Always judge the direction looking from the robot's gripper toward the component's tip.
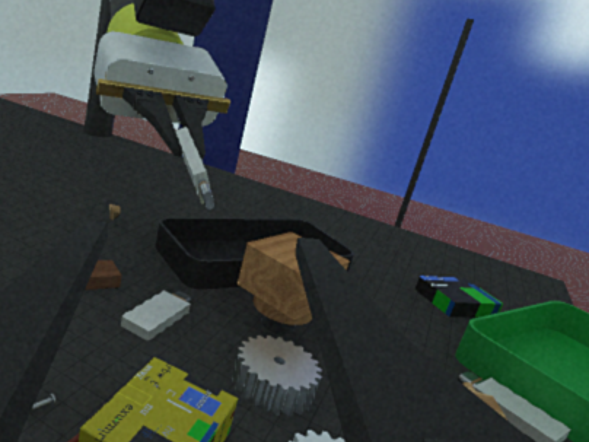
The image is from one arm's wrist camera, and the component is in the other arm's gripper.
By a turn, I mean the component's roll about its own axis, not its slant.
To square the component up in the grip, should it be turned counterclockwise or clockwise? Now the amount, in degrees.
counterclockwise, 29 degrees

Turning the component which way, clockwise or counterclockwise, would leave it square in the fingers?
counterclockwise
